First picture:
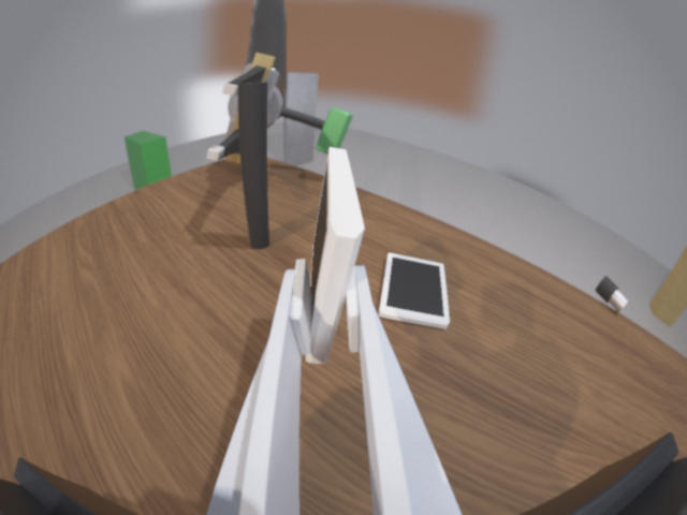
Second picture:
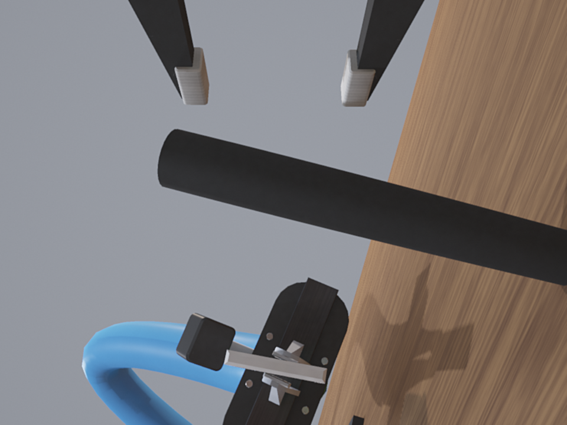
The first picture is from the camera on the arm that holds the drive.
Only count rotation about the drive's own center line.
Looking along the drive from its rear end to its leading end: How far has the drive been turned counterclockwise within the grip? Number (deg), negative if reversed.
-13

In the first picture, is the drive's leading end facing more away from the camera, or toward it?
Away

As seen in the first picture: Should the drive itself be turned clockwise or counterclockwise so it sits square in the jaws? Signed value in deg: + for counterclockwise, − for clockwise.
13
